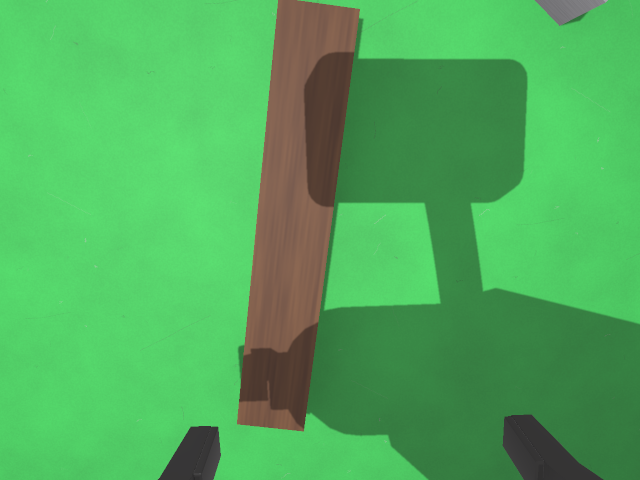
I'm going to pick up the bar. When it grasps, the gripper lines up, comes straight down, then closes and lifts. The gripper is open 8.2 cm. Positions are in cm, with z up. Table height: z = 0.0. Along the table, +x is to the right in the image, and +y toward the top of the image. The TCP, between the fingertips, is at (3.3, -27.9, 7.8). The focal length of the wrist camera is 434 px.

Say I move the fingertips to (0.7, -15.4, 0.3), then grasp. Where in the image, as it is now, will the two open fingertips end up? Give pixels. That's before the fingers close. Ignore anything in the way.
(179, 39) and (385, 32)

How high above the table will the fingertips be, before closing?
0.3 cm

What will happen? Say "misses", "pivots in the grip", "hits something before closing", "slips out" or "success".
success
